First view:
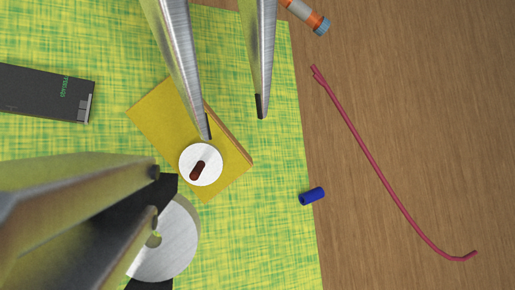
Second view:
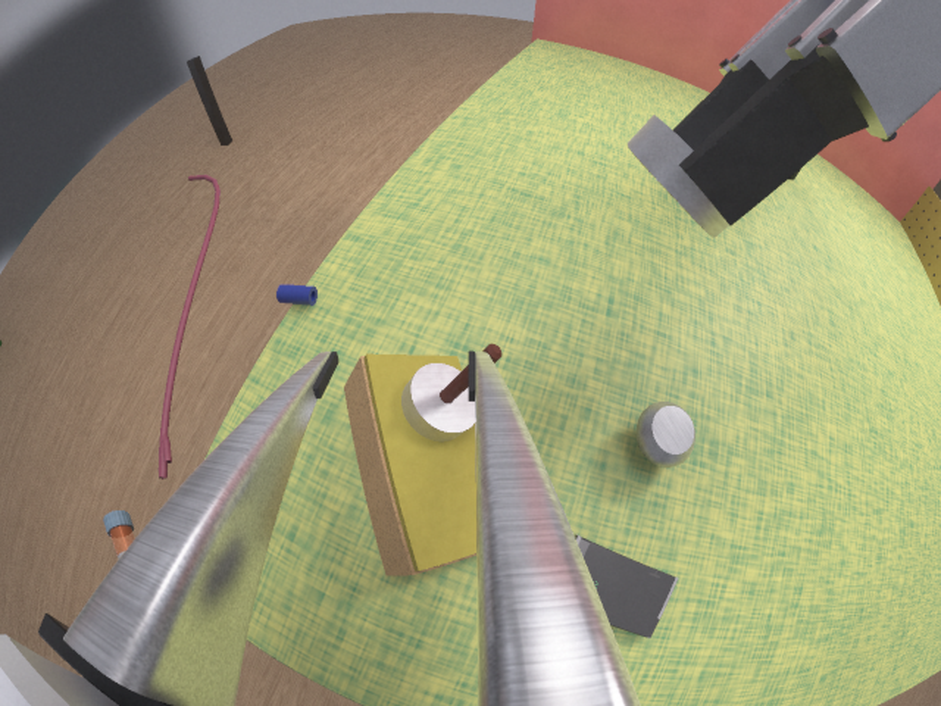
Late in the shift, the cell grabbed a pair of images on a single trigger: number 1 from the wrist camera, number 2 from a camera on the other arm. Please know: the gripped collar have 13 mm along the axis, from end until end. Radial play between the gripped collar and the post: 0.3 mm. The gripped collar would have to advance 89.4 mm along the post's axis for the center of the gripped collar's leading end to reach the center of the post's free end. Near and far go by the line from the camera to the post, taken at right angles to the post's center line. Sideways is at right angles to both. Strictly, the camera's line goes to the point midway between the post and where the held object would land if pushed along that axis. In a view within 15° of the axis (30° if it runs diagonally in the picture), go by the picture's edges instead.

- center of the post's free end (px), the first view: (193, 176)
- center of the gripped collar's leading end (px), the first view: (159, 228)
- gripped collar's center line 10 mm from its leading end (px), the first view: (154, 236)
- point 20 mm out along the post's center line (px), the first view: (189, 183)
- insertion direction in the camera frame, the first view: [-0.06, -0.14, 0.99]
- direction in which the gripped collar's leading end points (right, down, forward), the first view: [-0.06, -0.10, 0.99]
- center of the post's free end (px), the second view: (497, 348)
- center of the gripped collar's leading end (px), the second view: (672, 188)
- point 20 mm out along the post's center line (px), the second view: (527, 320)
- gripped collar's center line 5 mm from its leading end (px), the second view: (684, 178)
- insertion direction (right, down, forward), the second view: [-0.51, 0.52, 0.68]
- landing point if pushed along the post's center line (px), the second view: (504, 349)
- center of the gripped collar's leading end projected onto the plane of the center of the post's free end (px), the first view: (189, 180)
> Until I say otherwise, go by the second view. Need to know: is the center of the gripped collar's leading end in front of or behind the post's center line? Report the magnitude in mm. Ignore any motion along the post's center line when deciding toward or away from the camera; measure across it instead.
behind, 3.5 mm
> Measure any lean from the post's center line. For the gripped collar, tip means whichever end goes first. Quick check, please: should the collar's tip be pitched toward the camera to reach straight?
Yes
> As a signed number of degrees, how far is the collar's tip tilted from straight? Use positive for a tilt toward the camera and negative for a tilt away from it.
-2.2°
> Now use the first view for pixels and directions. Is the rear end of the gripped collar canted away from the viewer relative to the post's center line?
no
